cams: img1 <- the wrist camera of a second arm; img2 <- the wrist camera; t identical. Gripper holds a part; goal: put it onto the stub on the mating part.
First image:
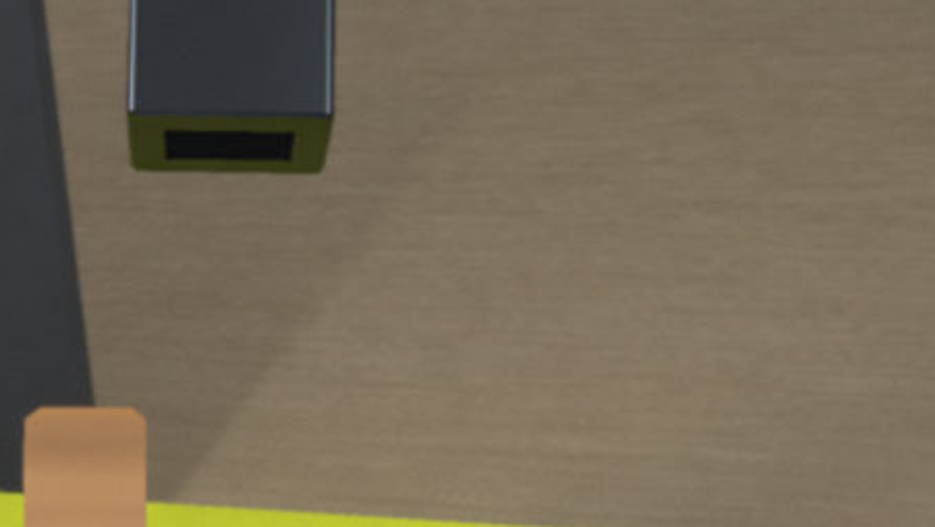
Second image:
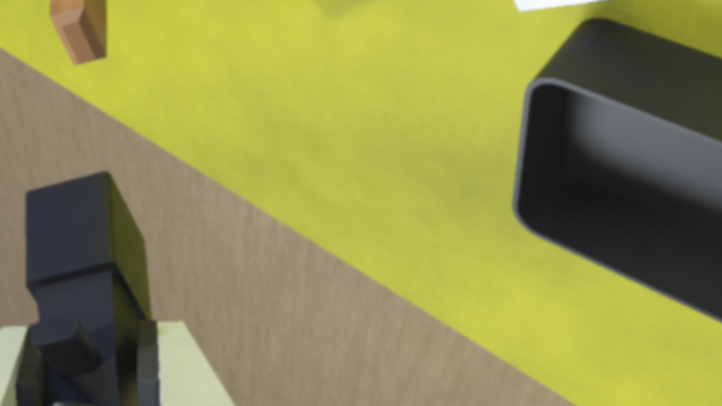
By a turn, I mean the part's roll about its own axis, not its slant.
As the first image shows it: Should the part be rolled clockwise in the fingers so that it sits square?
No

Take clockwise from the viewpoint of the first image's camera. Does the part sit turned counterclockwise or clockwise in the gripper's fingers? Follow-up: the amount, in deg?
Clockwise, 16°

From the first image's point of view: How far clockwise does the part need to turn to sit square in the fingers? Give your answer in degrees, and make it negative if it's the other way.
-16

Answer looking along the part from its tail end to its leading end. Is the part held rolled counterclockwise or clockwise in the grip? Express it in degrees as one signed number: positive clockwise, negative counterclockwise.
-16
